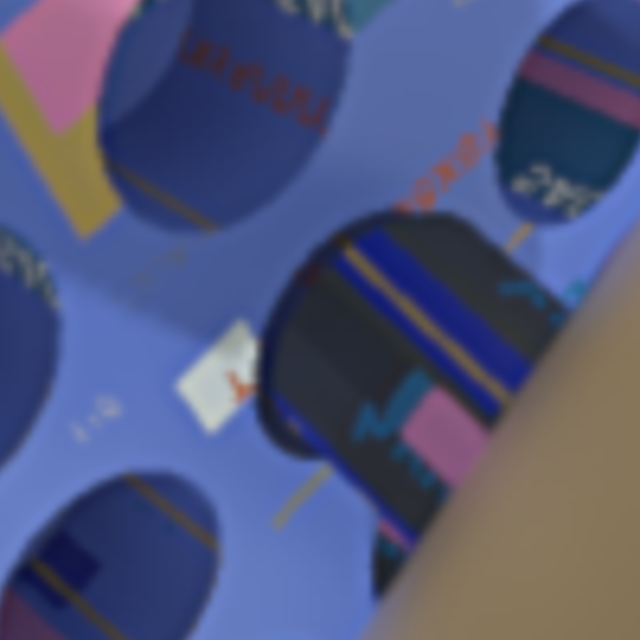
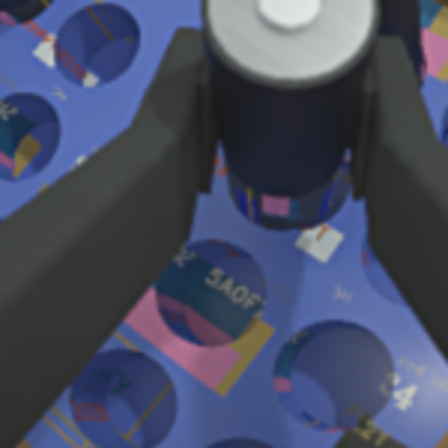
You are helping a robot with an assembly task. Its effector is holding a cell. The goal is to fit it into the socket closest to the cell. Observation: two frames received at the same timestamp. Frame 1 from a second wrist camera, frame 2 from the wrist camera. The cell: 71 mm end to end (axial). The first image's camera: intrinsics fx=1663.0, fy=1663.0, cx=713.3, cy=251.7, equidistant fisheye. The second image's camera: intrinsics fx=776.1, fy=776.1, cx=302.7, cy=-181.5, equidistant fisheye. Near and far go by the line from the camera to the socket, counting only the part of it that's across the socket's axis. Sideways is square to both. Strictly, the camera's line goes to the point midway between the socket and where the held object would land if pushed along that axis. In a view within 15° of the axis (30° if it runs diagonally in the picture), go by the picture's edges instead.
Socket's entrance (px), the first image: x=358, y=337
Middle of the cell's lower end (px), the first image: x=379, y=321
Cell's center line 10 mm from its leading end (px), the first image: x=461, y=398
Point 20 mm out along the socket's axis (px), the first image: x=544, y=451
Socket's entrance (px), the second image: x=295, y=179
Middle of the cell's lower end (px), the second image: x=282, y=180
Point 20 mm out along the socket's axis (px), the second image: x=276, y=148
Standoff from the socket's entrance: 2.0 mm
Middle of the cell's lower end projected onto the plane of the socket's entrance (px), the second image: x=284, y=183
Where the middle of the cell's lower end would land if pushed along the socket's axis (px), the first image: x=362, y=310
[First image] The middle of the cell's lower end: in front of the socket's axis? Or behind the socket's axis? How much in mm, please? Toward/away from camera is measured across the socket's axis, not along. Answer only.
1.4 mm in front
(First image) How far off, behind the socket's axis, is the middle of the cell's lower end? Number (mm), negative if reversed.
-1.4
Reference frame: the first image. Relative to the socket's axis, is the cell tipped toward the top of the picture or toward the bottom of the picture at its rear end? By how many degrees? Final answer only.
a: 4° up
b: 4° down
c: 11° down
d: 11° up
c
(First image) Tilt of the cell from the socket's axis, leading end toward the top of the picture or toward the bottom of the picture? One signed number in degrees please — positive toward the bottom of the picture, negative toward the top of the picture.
-11
